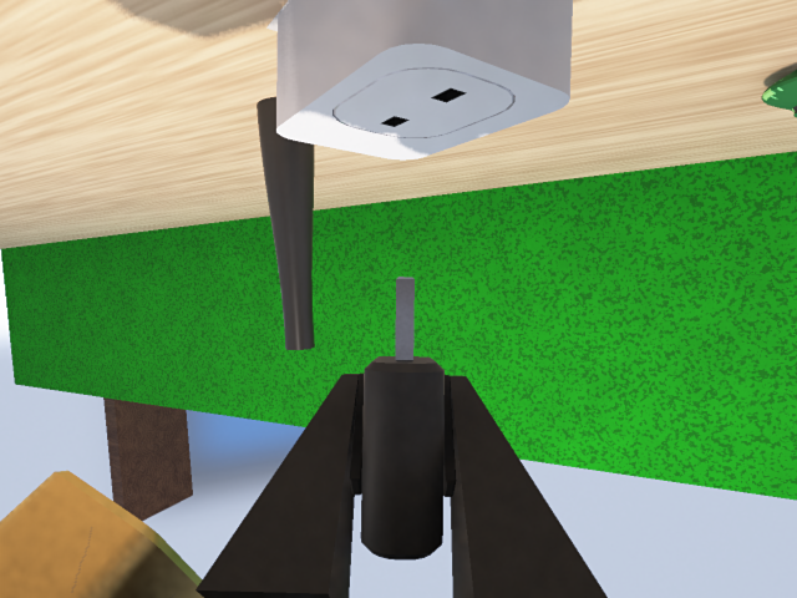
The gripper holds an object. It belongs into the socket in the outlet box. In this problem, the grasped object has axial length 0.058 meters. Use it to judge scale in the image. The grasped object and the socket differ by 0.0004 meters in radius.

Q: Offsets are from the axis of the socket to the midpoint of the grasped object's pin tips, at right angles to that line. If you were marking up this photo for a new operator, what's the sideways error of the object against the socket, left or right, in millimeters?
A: Left, 2.6 mm
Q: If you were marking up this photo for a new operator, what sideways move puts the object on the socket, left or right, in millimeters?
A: Right, 2.6 mm
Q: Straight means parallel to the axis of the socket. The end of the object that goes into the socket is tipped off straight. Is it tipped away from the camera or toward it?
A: away
